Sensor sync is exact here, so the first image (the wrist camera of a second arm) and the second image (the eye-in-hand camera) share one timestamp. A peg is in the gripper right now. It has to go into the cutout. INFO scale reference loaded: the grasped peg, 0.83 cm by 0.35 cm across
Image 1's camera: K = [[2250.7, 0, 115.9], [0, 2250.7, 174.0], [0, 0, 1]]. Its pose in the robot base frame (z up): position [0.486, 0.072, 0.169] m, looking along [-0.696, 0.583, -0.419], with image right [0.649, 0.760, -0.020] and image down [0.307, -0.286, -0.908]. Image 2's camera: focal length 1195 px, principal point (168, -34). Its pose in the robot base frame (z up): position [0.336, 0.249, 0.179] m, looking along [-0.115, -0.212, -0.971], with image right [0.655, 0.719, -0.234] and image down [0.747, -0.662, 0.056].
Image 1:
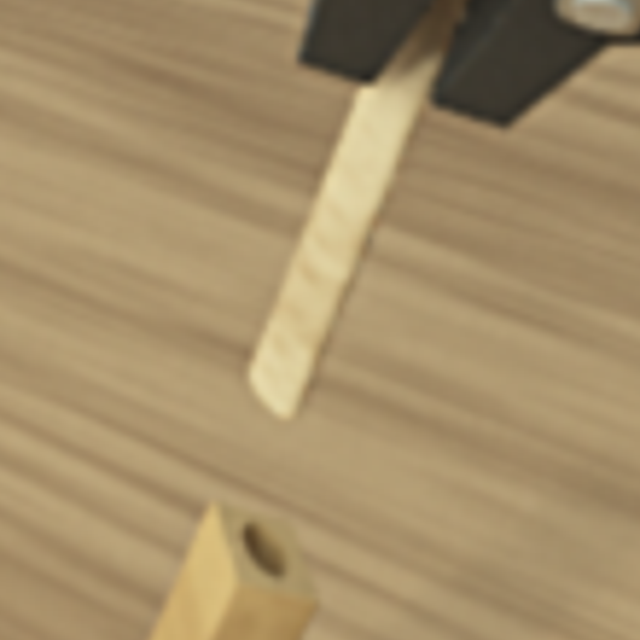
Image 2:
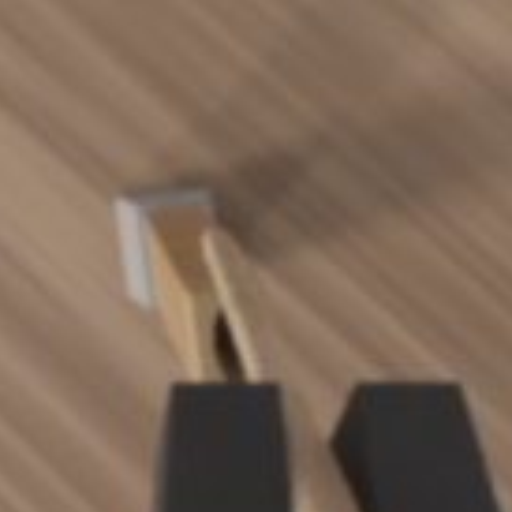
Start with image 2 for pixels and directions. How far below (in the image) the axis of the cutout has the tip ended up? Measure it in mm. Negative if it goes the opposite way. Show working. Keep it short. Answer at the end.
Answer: Tip at (226, 259), cutout at (232, 345)
Gap along the axis ≈ 9.4 mm
Pushed straight in, it lands at (211, 239)
Its miss has a component of 106.4 px up in the image
Scale that way ≈ 8.73 px/mm
Offset = 106.4 / 8.73 = 12.2 mm
=> -12.2
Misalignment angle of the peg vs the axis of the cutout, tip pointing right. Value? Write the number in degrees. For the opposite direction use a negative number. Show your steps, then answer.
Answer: Tip at (226, 259)
30 mm back along its center line: (274, 380)
If it were straight, that would be at (293, 350)
The difference has a component of 18.1 px left
At about 12.0 px/mm, that's 18.1 / 12.0 = 1.5 mm
Its tail end leans asin(1.5 / 30) = 3° that way, so its tip points right
=> 3
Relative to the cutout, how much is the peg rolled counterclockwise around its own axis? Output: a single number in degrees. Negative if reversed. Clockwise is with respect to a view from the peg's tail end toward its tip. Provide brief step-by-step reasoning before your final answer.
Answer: Across its tip, its midline runs from (216, 264) to (236, 254)
Matched to the cutout, that would run from (215, 261) to (237, 257)
So it's rolled about 20° counterclockwise
=> 20
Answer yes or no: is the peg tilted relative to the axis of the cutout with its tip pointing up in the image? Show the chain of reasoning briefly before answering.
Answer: Tip at (226, 259)
30 mm back along its center line: (274, 380)
If it were straight, that would be at (293, 350)
The difference has a component of 29.0 px down in the image
At about 12.24 px/mm, that's 29.0 / 12.24 = 2.4 mm
Its tail end leans asin(2.4 / 30) = 5° that way, so its tip points up in the image
=> yes
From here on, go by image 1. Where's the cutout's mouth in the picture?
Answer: (265, 549)
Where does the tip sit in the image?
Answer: (272, 398)
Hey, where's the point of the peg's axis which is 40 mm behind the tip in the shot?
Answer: (416, 39)
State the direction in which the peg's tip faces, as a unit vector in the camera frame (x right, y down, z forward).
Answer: [-0.29, 0.85, 0.43]
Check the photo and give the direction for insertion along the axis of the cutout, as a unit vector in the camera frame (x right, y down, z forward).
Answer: [-0.34, 0.87, 0.36]
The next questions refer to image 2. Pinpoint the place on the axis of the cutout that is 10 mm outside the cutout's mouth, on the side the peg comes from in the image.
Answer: (250, 374)
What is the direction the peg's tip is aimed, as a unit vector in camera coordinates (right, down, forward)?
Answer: [-0.08, -0.08, 0.99]
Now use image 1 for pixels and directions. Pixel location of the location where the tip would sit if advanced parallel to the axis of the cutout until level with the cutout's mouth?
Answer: (237, 477)
